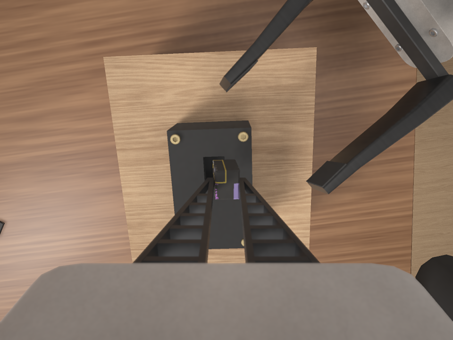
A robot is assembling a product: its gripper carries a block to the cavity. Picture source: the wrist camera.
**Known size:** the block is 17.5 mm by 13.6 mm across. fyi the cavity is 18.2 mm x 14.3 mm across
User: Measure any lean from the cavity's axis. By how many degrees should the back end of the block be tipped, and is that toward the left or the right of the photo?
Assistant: 7°, toward the left.

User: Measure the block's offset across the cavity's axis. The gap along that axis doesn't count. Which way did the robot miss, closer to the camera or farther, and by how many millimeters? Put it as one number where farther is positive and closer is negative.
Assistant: -3.5 mm

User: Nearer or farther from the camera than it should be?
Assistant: nearer

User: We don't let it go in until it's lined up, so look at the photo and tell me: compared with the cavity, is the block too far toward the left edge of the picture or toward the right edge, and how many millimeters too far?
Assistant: Toward the right edge, 6.4 mm

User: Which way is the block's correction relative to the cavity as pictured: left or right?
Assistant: Left

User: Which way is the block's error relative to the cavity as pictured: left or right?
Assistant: Right
